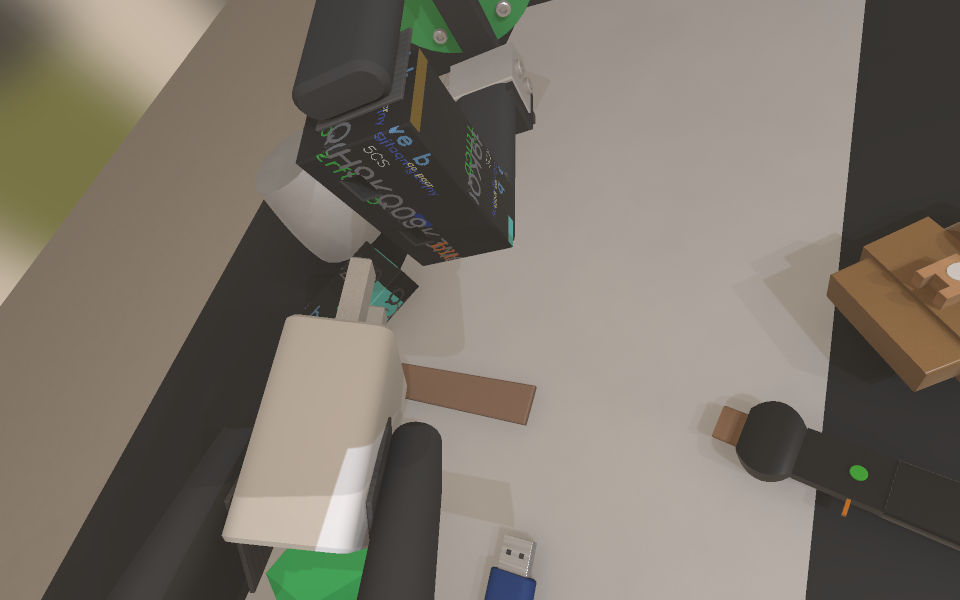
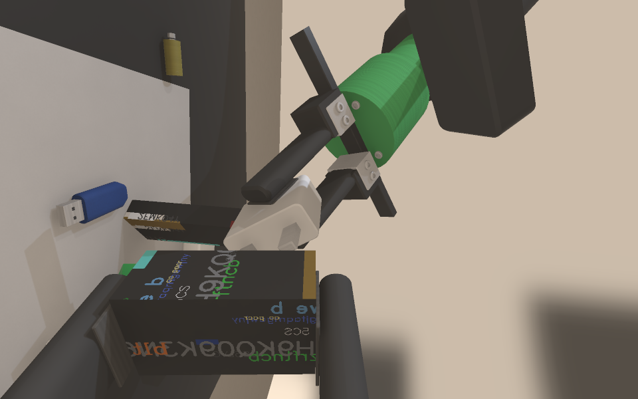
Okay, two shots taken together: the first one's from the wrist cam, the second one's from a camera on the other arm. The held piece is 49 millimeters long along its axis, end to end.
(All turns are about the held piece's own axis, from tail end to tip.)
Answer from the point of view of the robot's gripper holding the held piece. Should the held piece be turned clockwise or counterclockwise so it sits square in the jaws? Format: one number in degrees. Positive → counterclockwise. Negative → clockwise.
2
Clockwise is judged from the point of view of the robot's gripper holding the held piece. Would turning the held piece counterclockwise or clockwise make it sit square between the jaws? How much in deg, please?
counterclockwise, 2°
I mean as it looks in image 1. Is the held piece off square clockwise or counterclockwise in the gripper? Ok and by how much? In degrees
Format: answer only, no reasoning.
clockwise, 2°
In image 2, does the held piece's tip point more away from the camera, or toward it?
toward
